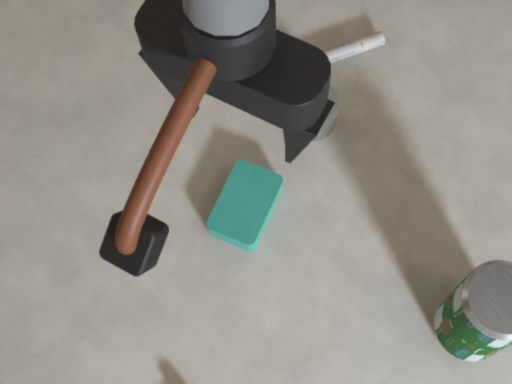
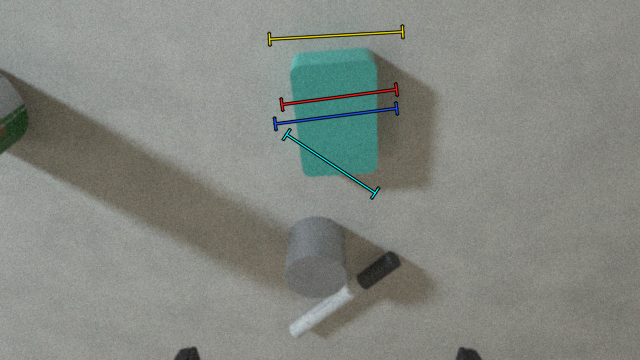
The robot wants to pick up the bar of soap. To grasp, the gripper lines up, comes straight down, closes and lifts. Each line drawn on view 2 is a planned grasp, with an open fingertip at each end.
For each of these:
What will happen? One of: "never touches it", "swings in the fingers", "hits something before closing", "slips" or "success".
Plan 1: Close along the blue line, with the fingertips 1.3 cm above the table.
success
